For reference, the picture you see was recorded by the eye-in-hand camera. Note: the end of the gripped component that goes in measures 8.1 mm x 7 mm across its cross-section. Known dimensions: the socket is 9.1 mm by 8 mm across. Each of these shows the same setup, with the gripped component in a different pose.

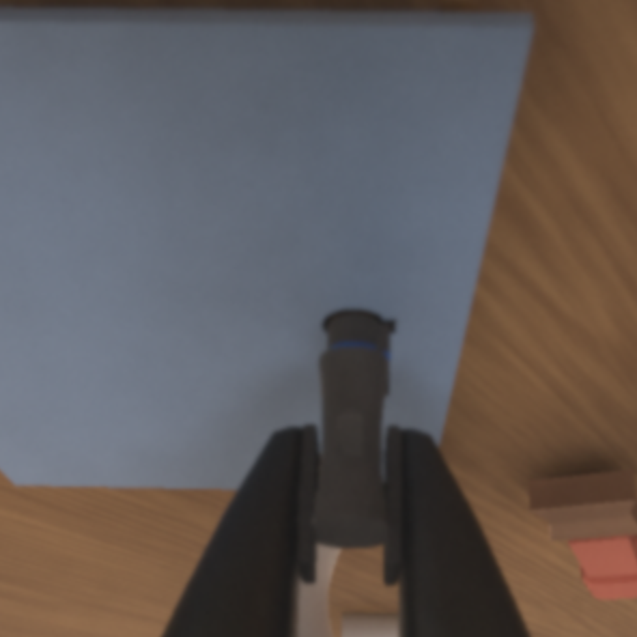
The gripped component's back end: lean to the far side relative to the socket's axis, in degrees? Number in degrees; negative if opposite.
0
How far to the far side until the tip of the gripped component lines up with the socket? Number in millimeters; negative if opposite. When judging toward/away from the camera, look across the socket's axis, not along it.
0
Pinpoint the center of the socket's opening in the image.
(354, 325)
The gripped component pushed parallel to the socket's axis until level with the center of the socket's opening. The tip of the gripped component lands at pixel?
(354, 325)

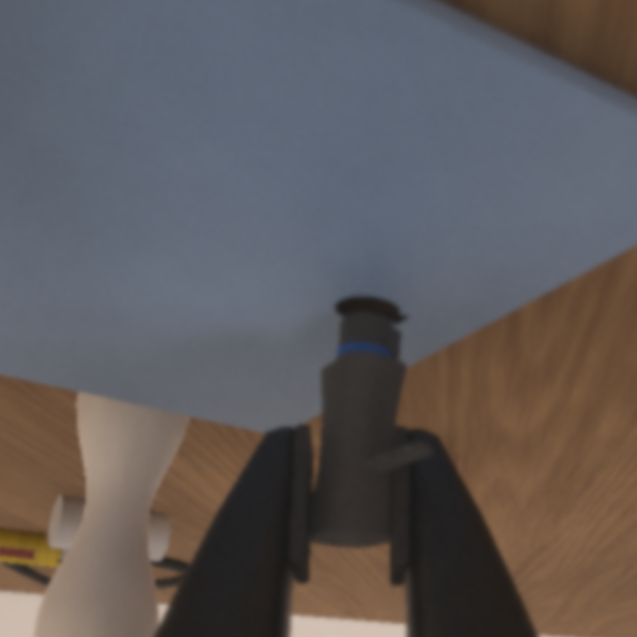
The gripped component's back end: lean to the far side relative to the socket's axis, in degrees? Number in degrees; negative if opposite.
0
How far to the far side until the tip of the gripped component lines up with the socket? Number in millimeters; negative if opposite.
0
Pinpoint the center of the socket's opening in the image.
(367, 310)
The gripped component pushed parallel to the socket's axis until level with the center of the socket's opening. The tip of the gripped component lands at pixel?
(368, 310)

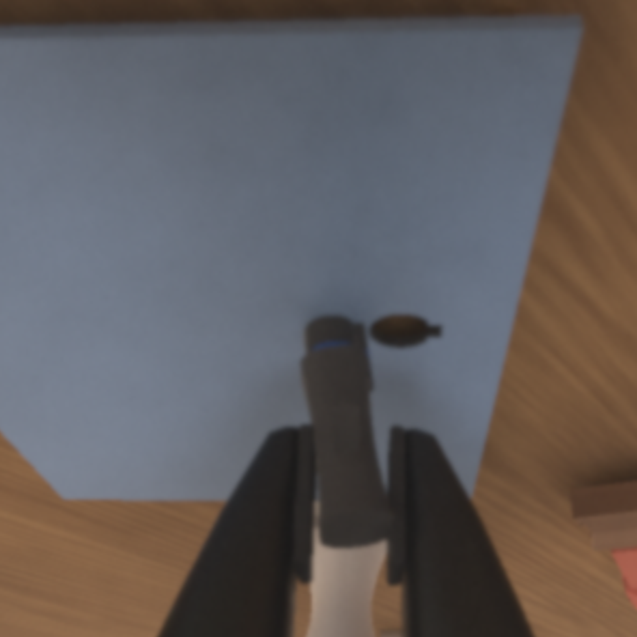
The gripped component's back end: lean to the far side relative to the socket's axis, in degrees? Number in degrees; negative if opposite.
-1
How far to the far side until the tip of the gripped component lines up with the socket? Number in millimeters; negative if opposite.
2
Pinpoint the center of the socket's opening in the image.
(401, 331)
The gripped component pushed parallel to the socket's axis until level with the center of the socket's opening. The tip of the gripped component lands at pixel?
(329, 324)

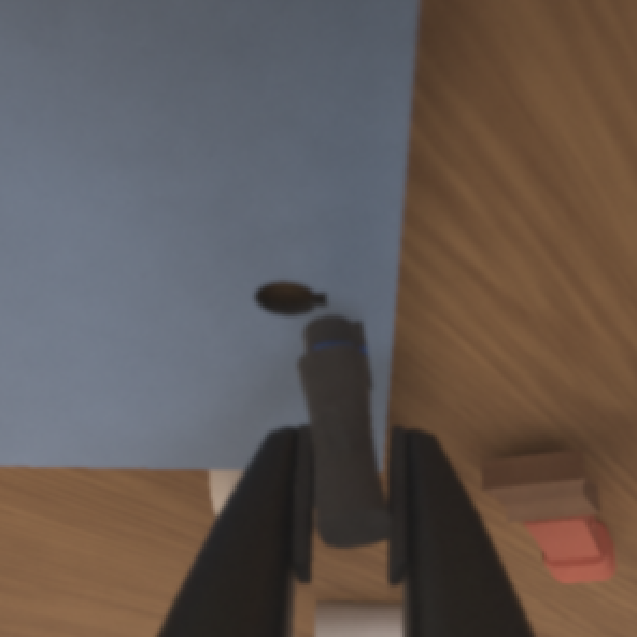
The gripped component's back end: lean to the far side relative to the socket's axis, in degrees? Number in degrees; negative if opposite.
-4
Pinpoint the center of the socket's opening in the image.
(286, 299)
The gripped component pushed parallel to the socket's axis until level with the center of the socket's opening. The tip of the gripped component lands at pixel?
(329, 301)

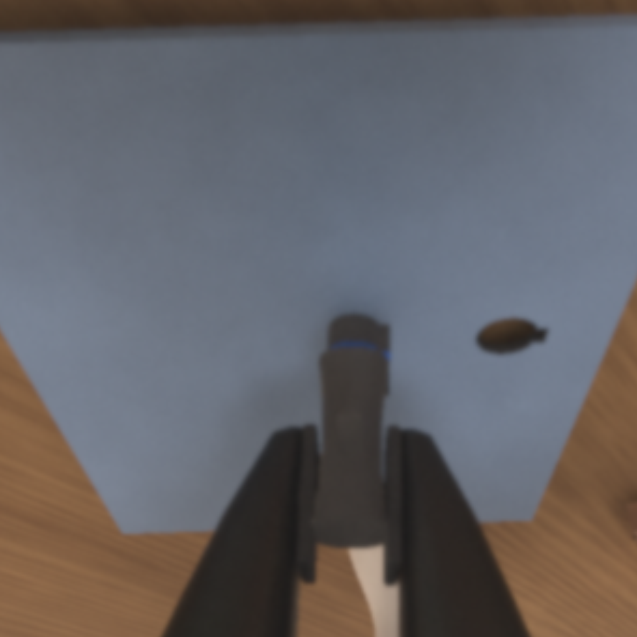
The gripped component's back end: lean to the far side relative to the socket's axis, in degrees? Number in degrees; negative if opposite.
5
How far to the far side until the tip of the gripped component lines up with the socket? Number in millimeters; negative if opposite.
8
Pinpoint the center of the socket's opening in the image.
(507, 336)
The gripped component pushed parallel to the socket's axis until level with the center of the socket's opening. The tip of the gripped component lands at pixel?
(354, 317)

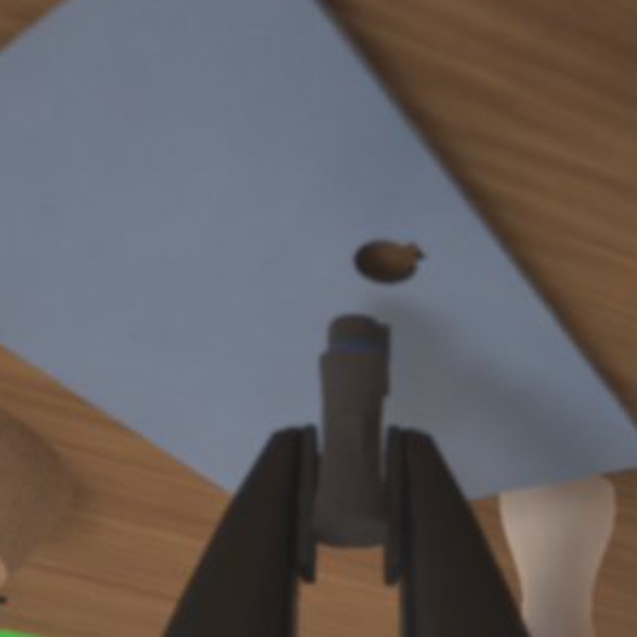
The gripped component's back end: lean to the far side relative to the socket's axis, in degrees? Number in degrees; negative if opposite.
7
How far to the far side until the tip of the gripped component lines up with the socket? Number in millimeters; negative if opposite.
-3
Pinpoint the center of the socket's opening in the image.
(385, 263)
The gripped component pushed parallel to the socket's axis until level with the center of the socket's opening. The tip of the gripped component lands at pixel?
(362, 275)

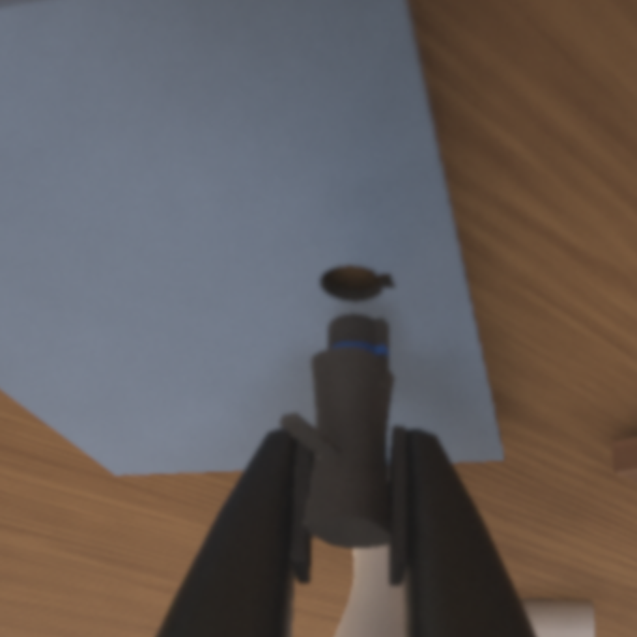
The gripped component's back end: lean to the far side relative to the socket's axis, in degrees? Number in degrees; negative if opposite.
0
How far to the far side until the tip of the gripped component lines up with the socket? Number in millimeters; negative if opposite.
-2
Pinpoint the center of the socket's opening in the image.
(352, 284)
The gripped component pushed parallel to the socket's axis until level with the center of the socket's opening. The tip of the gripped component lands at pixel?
(356, 294)
